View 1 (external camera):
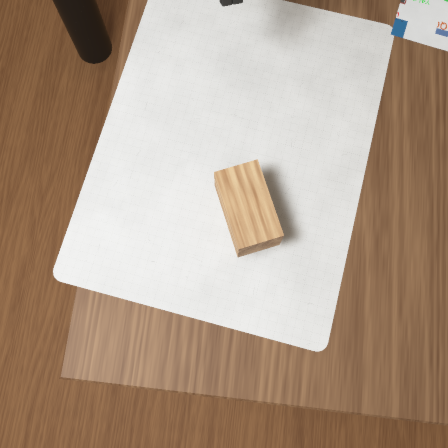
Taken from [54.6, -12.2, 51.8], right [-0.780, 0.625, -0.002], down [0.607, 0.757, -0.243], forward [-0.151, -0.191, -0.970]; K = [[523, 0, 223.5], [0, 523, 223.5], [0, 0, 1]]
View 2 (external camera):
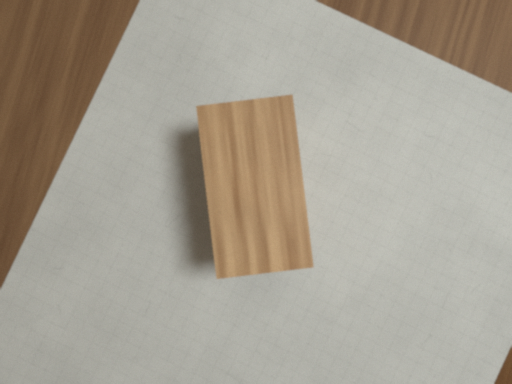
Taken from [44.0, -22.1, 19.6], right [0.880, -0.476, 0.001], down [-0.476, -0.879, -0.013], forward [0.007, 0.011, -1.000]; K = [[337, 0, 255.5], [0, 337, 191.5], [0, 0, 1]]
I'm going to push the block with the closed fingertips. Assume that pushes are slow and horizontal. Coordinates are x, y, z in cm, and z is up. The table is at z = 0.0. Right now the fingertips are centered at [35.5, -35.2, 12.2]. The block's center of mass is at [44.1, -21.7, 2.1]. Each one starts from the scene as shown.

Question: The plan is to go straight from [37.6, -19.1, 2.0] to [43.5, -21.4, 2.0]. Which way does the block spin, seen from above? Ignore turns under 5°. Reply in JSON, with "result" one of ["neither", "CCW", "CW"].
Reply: {"result": "neither"}

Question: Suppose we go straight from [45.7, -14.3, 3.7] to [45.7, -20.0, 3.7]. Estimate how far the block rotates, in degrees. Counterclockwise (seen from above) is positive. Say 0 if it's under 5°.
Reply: -9

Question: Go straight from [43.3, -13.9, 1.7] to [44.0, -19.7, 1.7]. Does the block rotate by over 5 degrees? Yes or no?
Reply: No
